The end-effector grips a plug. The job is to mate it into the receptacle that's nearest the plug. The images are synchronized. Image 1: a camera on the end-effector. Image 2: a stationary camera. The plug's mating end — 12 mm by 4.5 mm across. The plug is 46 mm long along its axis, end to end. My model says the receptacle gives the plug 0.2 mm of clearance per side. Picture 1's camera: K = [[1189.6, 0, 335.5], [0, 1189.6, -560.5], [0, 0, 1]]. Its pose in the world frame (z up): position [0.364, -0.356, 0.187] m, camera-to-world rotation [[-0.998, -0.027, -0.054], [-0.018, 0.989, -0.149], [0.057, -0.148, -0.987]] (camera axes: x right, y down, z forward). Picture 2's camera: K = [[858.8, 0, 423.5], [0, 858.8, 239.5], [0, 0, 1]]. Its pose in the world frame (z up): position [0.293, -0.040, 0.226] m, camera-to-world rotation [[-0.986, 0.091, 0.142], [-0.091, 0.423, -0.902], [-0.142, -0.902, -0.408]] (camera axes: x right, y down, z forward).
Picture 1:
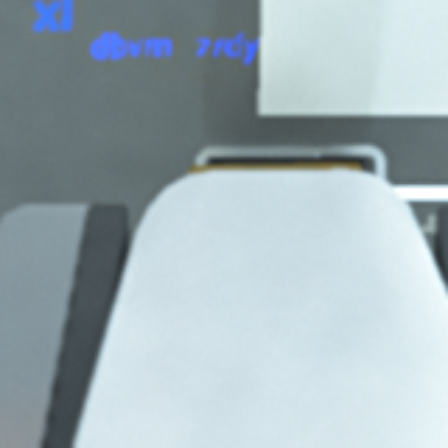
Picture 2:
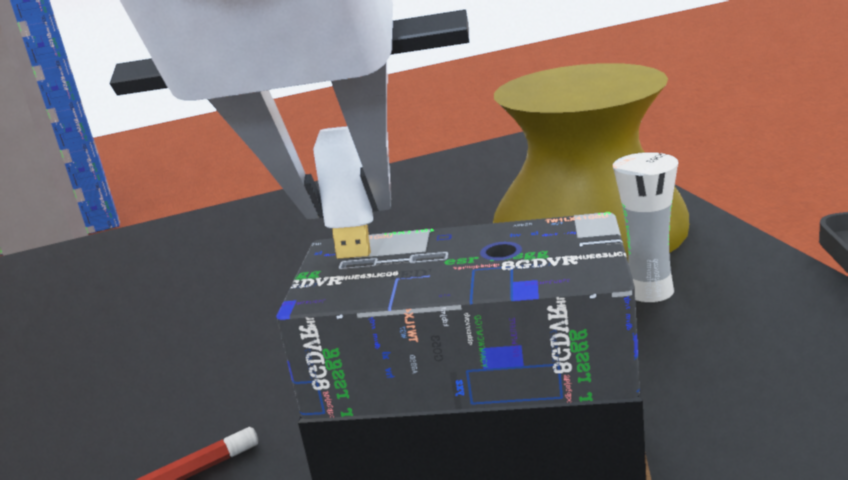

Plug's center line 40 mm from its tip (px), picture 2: [338, 146]
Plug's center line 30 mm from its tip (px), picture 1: [286, 393]
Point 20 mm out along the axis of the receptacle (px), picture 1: [296, 364]
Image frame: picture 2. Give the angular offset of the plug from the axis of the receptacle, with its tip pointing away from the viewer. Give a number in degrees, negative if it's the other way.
-9
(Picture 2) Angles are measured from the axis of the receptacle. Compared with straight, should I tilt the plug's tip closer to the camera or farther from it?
Farther from the camera.
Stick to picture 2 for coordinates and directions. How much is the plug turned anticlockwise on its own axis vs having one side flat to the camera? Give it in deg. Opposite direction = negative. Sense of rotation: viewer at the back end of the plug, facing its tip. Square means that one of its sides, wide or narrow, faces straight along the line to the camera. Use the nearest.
-13
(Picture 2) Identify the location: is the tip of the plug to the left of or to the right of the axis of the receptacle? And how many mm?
Left, 0.9 mm
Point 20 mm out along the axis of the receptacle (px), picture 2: [348, 213]
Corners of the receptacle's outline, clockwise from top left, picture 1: [204, 156], [376, 155], [375, 228], [202, 230]
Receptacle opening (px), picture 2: [358, 263]
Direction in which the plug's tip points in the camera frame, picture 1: [-0.07, 0.31, 0.95]
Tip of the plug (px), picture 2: [354, 255]
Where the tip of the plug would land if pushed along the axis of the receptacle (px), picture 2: [355, 262]
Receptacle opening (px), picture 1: [290, 192]
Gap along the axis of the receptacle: 2.9 mm
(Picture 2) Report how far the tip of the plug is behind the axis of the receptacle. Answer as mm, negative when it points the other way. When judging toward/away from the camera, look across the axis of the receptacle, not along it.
1.0
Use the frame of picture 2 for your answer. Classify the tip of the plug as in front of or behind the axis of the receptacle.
Behind
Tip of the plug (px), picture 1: [274, 200]
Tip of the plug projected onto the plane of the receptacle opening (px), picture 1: [274, 181]
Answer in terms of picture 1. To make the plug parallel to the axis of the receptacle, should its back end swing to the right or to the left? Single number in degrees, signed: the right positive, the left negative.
-1
